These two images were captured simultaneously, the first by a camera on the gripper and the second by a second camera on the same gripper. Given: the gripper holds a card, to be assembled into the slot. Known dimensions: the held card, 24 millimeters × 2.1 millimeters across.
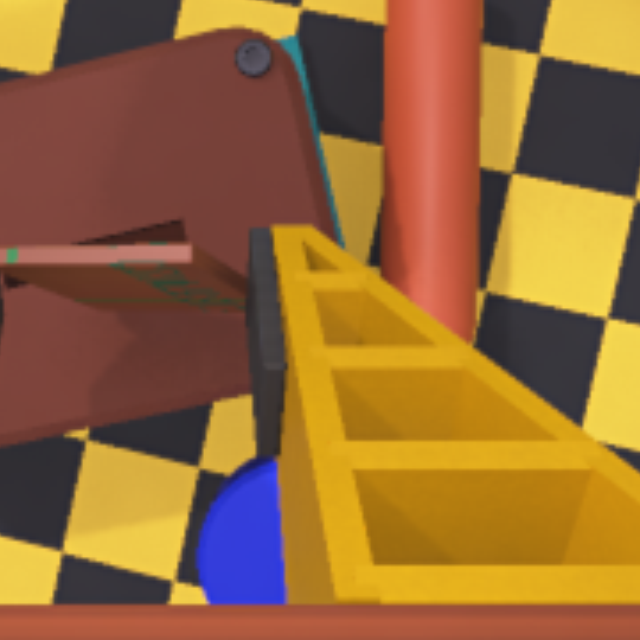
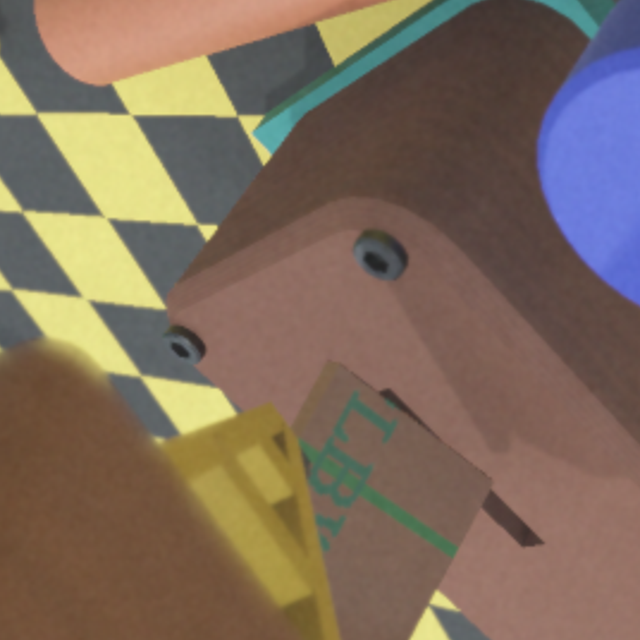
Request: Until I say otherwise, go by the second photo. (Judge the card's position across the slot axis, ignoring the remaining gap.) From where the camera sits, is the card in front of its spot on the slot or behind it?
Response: in front

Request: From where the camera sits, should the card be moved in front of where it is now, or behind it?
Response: behind

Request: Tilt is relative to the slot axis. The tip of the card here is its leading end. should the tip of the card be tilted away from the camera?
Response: yes

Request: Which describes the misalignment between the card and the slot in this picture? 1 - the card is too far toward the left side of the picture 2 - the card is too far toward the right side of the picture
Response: 1
